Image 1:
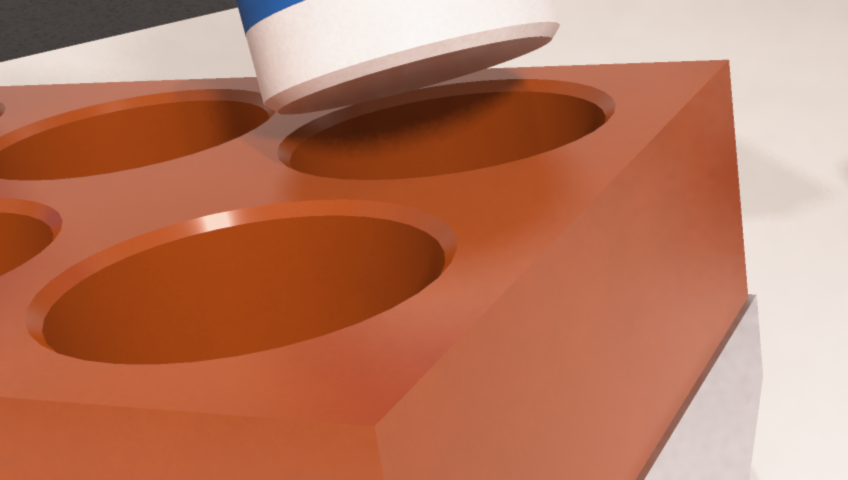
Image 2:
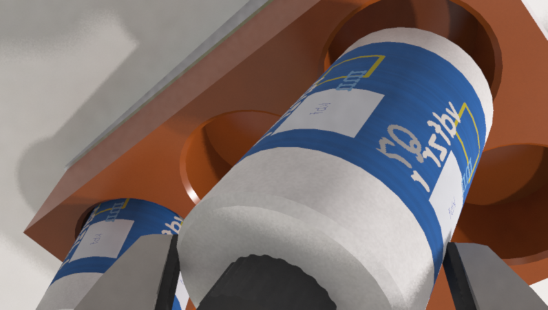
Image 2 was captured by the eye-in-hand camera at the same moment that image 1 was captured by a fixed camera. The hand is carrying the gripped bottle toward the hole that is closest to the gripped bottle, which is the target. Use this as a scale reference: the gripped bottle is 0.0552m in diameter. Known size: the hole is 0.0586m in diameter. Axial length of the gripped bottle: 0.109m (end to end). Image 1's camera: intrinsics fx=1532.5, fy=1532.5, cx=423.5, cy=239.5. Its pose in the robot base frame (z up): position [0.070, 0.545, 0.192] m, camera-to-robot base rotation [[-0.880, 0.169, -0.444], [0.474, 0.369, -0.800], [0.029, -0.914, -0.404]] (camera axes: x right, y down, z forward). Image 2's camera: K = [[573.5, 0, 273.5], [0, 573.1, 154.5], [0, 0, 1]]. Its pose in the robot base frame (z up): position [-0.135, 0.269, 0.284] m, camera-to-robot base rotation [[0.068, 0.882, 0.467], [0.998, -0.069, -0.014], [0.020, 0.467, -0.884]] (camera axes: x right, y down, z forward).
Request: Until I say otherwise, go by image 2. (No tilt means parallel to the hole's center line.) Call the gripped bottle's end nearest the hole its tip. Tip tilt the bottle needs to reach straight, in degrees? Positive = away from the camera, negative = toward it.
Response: -6°
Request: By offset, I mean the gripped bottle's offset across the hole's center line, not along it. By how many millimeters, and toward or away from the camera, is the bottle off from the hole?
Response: 4.4 mm away from the camera.
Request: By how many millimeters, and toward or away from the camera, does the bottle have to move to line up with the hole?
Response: 4.4 mm toward the camera.
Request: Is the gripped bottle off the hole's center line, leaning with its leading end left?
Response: No
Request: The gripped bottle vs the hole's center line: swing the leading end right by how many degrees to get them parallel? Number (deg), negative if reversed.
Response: -19
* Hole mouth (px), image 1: (445, 124)
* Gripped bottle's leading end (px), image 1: (415, 76)
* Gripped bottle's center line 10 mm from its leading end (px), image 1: (400, 23)
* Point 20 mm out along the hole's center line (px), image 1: (429, 18)
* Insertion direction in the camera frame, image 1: [0.14, 0.93, 0.33]
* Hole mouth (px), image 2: (407, 78)
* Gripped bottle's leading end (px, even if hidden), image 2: (407, 104)
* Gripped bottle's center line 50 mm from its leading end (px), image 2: (357, 184)
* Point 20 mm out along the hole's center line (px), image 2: (411, 107)
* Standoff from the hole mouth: 10.2 mm
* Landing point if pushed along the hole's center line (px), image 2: (405, 89)
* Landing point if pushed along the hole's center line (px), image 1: (423, 130)
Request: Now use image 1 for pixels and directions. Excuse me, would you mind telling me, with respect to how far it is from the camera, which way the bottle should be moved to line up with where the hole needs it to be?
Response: Farther from the camera
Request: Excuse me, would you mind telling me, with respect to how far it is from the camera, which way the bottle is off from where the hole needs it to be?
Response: Too near the camera
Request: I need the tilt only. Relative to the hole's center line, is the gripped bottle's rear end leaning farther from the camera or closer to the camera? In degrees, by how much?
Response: Farther, 19 degrees
